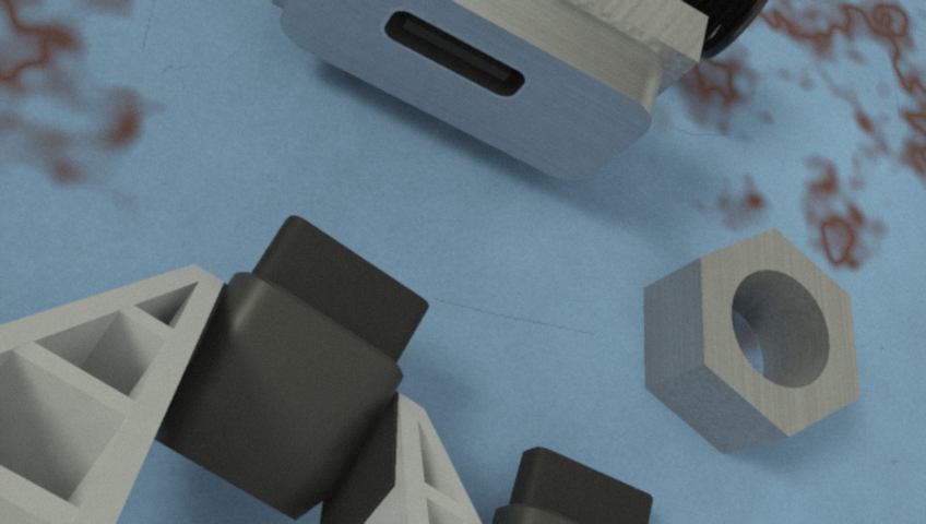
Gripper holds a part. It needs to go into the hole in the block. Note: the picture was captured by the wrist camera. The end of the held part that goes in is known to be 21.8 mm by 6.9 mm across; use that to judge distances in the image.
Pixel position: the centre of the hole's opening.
(455, 55)
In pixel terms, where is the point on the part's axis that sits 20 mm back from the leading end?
(277, 394)
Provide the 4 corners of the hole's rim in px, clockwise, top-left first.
(397, 5), (530, 77), (508, 100), (379, 33)
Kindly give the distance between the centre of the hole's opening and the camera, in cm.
15.2 cm
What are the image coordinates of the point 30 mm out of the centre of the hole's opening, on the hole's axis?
(396, 221)
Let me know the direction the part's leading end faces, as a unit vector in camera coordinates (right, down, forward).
[0.48, -0.83, 0.30]
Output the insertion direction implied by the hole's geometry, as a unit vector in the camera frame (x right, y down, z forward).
[0.26, -0.85, 0.46]
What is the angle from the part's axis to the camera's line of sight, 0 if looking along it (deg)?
75.6°
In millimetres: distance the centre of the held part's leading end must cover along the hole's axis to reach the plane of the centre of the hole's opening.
37.9 mm
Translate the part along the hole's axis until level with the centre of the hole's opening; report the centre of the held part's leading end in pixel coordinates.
(437, 46)
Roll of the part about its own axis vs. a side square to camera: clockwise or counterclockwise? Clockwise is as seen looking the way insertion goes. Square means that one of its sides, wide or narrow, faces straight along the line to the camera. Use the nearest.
Clockwise
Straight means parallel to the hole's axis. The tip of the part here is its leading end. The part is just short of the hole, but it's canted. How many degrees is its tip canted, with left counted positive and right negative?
-11.1°
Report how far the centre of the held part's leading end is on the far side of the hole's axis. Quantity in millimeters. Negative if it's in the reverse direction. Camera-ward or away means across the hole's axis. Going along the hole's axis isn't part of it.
-0.5
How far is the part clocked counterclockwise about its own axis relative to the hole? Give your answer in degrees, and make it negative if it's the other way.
-2.7
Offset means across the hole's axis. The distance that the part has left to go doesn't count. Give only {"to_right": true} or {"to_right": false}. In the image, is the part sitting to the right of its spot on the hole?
{"to_right": false}
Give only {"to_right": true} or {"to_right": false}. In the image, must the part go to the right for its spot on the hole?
{"to_right": true}
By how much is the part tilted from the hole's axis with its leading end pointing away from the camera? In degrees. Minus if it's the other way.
-10.6
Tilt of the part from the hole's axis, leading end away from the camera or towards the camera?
Towards
